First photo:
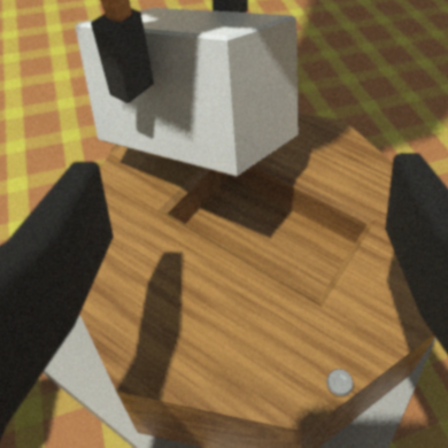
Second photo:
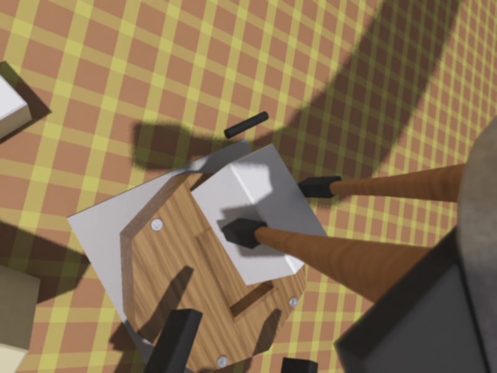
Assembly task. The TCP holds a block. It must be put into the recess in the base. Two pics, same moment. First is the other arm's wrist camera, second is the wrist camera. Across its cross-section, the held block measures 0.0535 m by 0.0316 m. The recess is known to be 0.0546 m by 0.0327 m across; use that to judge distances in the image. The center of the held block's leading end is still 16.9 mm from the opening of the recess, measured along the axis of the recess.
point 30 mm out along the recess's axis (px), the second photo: [269, 275]
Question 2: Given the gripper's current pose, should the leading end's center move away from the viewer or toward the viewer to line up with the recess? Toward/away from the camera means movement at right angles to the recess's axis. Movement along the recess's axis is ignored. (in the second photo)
away
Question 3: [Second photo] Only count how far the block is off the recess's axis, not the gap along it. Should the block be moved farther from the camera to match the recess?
Yes
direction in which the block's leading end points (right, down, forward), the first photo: [0.04, 0.90, 0.44]
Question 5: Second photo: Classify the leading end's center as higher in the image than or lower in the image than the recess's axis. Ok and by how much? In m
higher, 0.021 m
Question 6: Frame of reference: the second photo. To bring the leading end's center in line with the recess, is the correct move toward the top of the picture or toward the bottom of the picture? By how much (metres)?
down, 0.021 m
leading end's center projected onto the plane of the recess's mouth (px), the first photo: [200, 176]
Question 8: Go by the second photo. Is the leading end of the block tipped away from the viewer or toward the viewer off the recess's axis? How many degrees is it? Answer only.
toward, 1°
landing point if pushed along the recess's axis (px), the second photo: [223, 222]
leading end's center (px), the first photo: [197, 139]
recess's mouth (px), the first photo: [267, 214]
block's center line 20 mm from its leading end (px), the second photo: [261, 213]
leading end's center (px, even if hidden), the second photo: [238, 225]
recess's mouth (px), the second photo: [240, 264]
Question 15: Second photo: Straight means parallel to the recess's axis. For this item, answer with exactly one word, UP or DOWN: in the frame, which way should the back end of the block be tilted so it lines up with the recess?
DOWN
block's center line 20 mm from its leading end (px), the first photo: [190, 75]
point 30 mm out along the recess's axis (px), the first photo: [272, 146]
